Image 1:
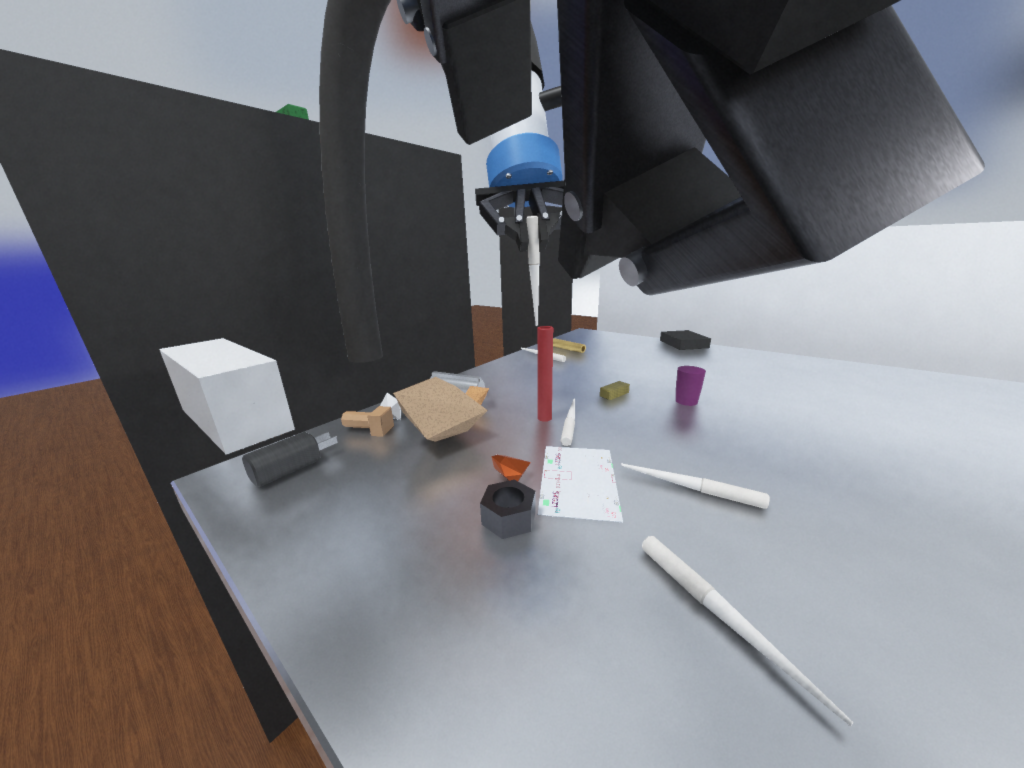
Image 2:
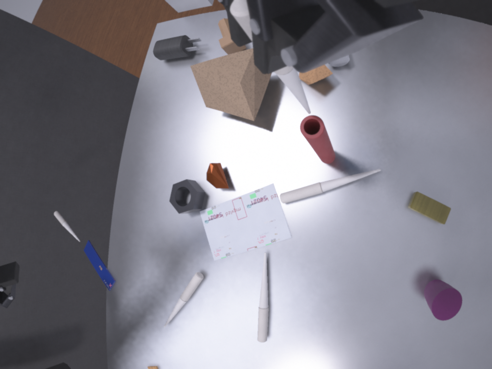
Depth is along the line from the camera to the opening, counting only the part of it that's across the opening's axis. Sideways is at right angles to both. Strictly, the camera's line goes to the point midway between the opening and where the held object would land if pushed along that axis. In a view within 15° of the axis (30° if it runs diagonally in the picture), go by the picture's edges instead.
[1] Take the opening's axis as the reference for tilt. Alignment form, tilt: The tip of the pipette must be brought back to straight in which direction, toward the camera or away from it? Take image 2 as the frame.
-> The tip must be brought back 2° away from the camera.
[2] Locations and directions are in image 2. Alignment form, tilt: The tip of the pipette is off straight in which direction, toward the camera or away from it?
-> The tip is off straight by 2° toward the camera.
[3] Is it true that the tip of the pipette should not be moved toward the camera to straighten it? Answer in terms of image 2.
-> Yes
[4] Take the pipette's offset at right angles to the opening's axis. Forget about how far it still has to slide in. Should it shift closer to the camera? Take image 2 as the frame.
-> Yes
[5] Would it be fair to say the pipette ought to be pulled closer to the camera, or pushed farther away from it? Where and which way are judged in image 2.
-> pulled
